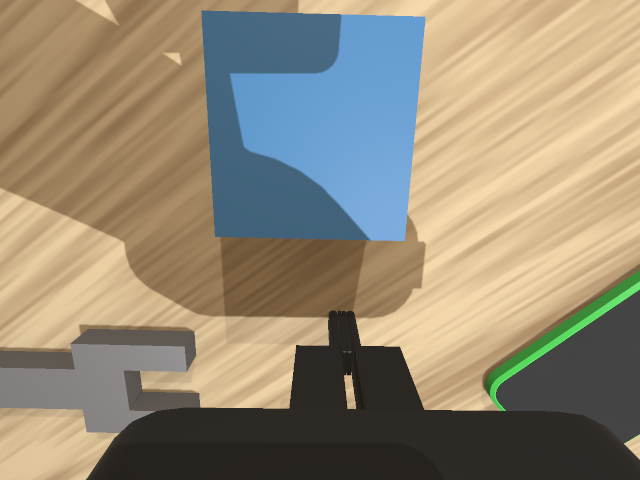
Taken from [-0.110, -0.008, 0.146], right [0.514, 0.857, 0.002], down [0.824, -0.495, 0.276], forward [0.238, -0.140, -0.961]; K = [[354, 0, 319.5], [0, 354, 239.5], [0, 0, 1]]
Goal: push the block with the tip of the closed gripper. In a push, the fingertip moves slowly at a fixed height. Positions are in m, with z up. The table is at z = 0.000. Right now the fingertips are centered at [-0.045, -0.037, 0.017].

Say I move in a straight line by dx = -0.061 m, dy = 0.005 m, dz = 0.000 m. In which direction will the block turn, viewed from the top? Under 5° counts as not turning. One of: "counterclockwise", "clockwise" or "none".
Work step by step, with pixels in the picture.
The push goes from [341, 320] to [268, 184].
In the picture, it goes mostly up.
The center of mass is at [313, 136].
The push's line passes left of the center of mass.
Pushing up, left of the center of mass, turns it clockwise.
Answer: clockwise
